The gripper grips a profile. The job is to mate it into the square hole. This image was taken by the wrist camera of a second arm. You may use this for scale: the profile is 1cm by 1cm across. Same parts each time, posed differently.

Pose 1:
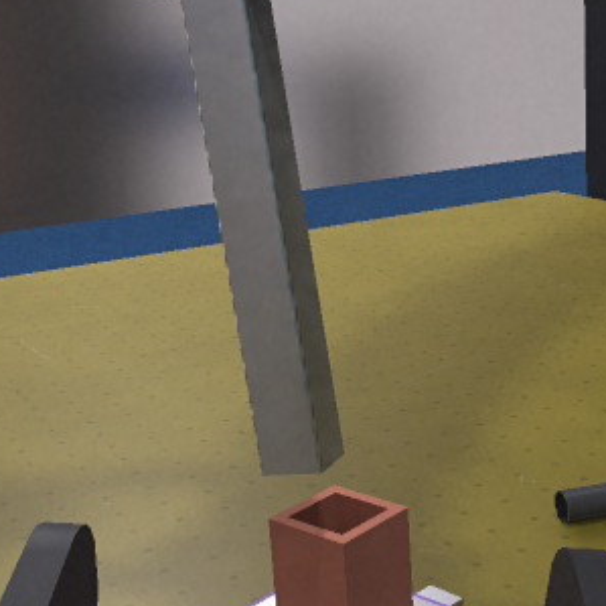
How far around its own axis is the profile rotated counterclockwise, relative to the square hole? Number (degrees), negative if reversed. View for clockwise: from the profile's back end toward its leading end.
+22
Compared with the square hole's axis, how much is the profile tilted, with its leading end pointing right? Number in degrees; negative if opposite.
+5
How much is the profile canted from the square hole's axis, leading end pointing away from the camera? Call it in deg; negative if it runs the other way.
-7
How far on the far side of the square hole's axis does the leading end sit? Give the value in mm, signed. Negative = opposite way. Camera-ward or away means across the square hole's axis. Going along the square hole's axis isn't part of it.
-6.3
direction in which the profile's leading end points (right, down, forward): [0.16, 0.98, 0.13]

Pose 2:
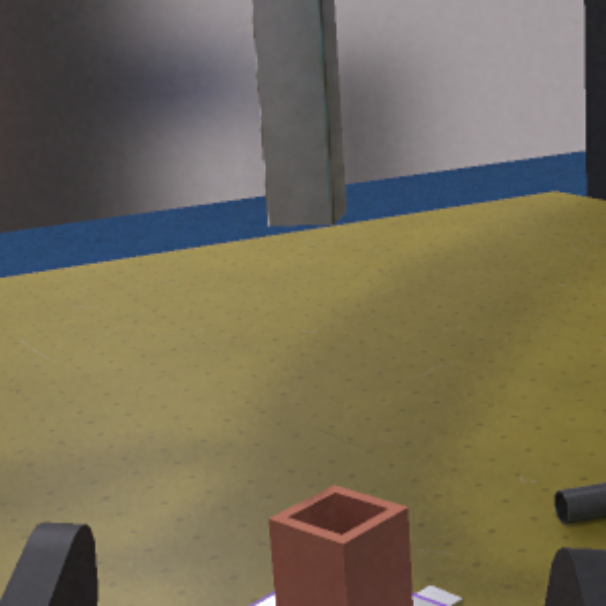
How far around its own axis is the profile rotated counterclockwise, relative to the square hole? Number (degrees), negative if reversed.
+30
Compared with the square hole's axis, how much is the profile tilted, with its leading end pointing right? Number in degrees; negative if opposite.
0
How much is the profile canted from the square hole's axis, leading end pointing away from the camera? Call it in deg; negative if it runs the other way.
0
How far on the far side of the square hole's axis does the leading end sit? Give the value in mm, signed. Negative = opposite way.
-1.9
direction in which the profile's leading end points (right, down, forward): [0.06, 0.97, 0.25]

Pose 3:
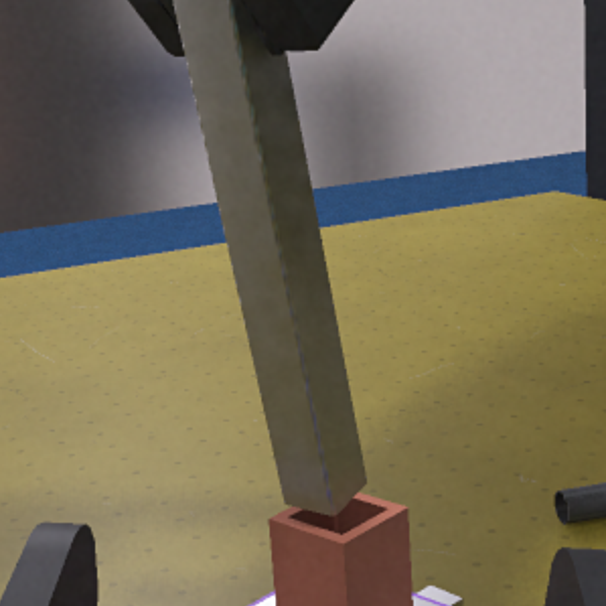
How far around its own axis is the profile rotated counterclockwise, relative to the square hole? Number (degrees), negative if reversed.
+6
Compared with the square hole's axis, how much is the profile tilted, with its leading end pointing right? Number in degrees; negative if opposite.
+6
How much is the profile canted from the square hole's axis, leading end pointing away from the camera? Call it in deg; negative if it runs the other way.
+9
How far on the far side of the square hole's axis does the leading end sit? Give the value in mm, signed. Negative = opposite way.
+0.4
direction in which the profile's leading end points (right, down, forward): [0.17, 0.90, 0.40]
